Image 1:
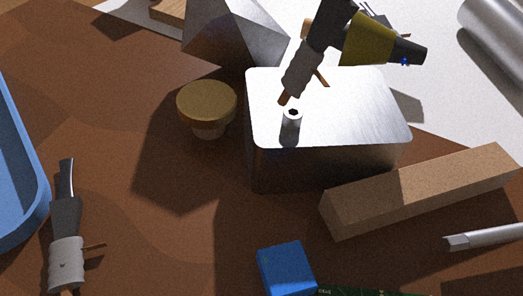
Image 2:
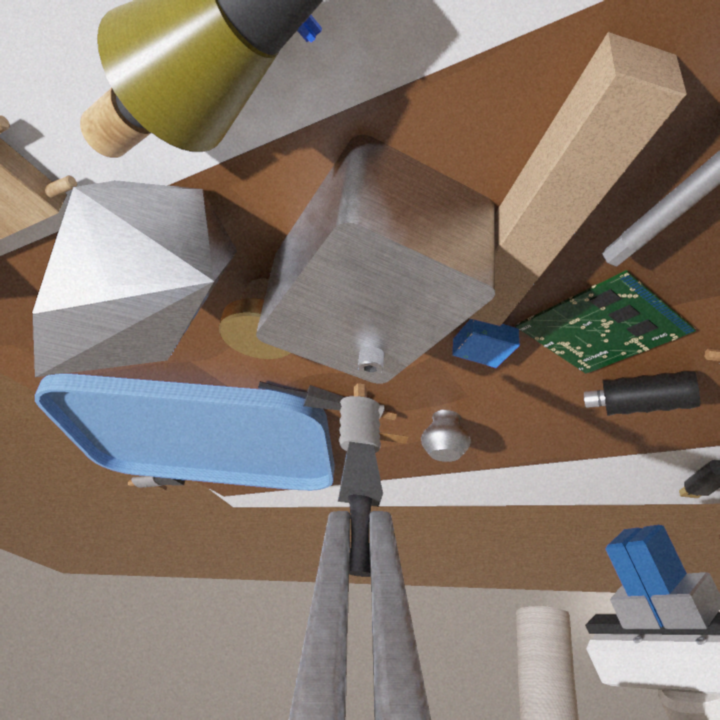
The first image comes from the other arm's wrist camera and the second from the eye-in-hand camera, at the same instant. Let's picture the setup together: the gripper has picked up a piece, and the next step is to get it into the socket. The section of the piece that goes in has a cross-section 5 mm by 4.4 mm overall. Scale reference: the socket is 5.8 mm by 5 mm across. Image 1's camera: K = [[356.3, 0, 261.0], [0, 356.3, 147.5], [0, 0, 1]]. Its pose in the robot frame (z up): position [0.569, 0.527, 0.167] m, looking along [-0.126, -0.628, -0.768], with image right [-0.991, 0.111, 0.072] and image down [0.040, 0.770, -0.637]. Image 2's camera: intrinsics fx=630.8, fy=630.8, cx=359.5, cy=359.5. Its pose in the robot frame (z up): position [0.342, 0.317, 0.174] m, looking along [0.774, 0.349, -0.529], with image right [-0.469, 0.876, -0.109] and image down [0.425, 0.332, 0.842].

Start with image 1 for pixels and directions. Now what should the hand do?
Tilt the piece's rear end 18° left and 9° towards the camera, pivoting on its tip. Roll it 18° clockwise, as seen from its rear end. Move the piece 6.3 mm right and 1.5 mm away from the camera. Then guide it straight in.
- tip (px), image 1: (281, 103)
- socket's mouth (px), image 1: (293, 112)
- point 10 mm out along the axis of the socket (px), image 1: (296, 96)
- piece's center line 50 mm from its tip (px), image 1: (337, 5)
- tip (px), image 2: (360, 387)
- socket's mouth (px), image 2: (370, 369)
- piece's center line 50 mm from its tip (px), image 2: (360, 488)
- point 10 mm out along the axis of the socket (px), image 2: (367, 391)
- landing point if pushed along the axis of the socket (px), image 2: (361, 375)
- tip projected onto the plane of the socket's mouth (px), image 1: (280, 111)
